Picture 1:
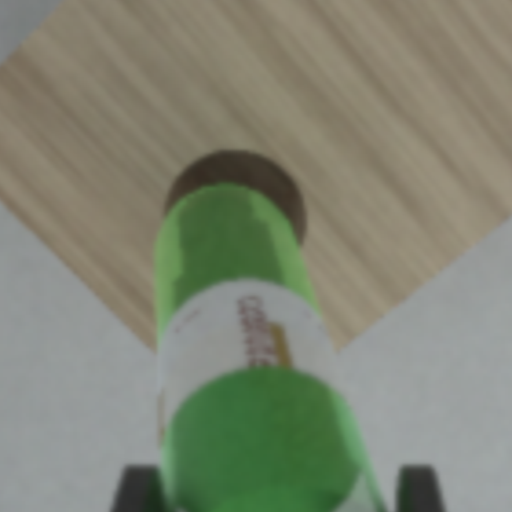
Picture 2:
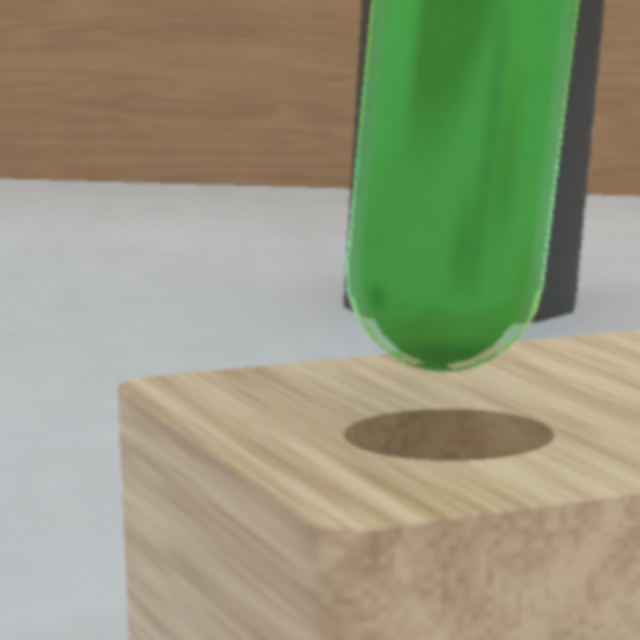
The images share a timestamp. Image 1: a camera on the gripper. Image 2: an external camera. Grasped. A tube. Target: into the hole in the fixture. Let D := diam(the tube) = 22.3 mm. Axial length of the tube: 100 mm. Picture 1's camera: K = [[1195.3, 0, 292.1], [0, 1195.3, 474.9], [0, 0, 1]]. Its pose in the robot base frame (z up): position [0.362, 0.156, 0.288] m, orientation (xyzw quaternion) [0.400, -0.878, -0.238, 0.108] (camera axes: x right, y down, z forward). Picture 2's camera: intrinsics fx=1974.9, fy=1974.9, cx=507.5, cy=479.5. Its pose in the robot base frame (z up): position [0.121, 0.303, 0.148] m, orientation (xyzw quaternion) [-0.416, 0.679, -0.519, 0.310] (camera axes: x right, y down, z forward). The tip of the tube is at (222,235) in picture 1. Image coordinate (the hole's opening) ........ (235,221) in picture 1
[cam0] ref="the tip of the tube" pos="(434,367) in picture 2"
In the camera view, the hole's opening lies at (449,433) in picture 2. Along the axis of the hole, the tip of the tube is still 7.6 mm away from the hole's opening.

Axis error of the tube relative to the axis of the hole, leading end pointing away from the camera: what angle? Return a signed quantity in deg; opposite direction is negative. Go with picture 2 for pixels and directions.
+1
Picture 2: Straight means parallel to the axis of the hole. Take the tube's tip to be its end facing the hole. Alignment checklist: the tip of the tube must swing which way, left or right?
right
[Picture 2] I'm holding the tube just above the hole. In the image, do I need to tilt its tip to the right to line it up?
Yes
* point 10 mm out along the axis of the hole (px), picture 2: (449,348)
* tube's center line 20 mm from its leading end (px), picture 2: (453,194)
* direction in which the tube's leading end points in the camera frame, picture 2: [-0.12, 0.95, 0.29]
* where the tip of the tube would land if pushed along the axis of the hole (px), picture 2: (434,432)
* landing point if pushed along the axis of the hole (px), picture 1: (224,220)
